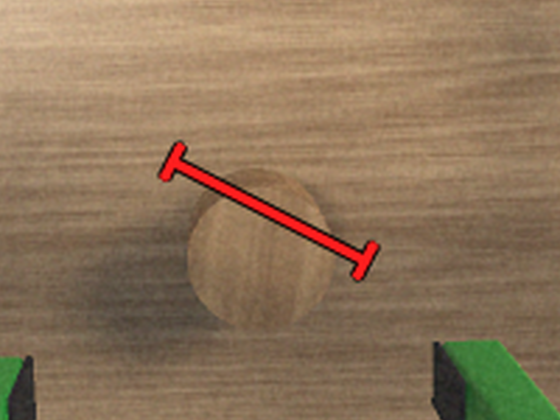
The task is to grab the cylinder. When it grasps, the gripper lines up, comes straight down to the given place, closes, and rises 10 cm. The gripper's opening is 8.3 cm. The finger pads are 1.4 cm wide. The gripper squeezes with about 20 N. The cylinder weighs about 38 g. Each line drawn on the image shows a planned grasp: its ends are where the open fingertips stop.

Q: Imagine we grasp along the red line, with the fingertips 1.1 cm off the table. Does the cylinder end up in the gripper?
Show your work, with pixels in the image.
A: Open fingertips: (172, 161) and (365, 260)
Way in: clear.
The fingers overlap it by 1.8 cm from their tips.
Width at the pads: 5.1 cm
Once gripped, the pads press on it about 10° from head-on.
Weight: about 38 g
Center of mass: (258, 246), 1.3 cm horizontally from the middle of where it's gripped
The pads can hold that.
Answer: Yes
